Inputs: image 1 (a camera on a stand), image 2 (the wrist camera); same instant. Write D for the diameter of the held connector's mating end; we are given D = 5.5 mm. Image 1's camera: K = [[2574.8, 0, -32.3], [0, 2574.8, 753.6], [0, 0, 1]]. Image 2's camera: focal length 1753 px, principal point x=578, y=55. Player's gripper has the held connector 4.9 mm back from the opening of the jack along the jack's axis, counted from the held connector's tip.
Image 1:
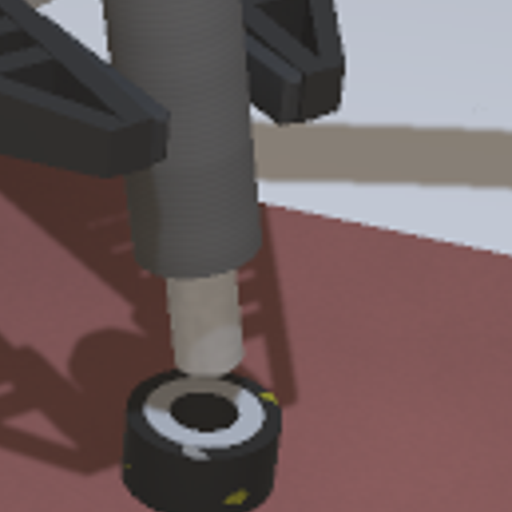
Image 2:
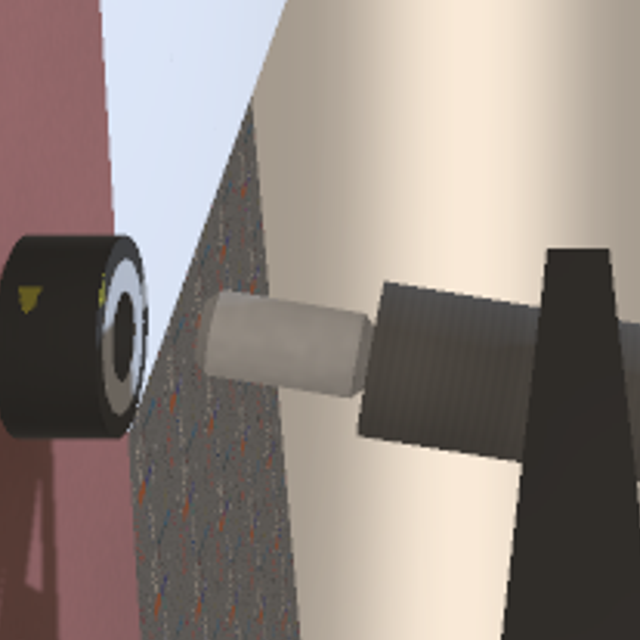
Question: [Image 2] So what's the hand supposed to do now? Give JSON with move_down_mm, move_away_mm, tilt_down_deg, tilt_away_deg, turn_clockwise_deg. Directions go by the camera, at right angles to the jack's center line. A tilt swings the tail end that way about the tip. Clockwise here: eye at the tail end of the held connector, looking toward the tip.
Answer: {"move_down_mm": 0.4, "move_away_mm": -0.4, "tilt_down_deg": -9, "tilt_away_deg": -5, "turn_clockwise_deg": 0}
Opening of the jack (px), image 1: x=204, y=412
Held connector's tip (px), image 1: x=210, y=365
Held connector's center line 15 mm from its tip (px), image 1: x=192, y=200
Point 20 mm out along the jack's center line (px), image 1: x=227, y=197
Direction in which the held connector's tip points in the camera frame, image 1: [0.15, 0.75, 0.64]
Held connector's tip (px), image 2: x=201, y=330
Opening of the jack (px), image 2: x=123, y=336
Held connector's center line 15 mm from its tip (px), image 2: x=431, y=368
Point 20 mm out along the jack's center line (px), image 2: x=434, y=337
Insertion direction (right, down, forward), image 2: [-1.00, 0.00, 0.00]
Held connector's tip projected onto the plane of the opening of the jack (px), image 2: x=125, y=329
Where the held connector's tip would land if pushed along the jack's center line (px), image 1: x=204, y=416
